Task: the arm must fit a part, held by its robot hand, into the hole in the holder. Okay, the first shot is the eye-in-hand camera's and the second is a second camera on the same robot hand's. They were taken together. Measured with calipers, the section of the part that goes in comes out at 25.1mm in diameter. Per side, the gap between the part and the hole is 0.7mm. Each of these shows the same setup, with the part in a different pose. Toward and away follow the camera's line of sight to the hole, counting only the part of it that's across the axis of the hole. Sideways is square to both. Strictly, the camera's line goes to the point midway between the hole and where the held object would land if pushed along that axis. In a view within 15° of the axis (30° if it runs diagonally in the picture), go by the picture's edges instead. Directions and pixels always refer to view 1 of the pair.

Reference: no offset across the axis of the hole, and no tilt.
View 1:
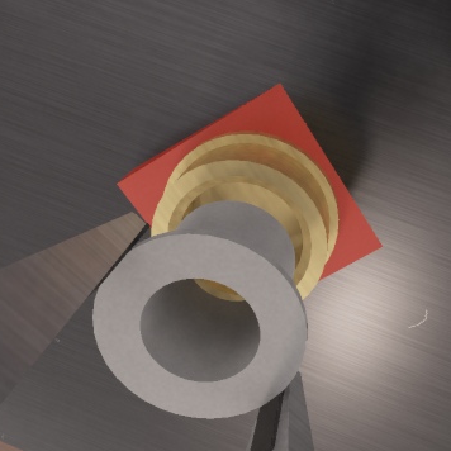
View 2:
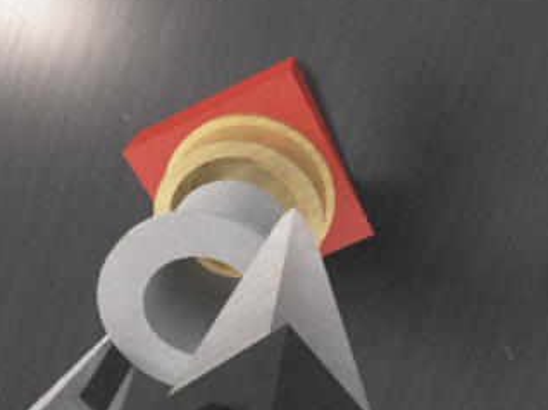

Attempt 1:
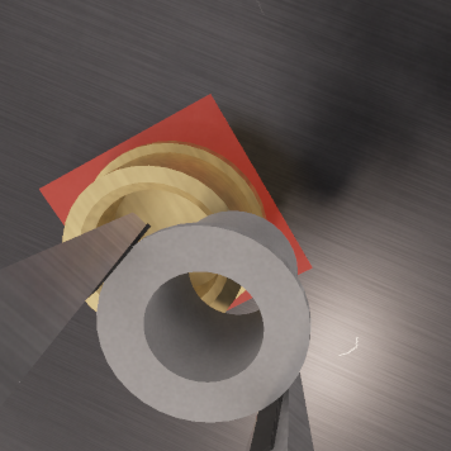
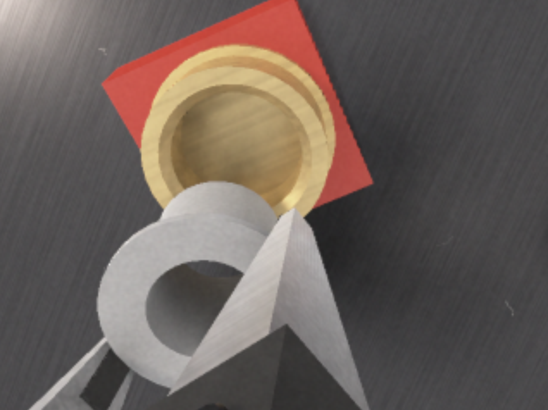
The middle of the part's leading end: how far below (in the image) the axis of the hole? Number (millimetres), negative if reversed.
2.8
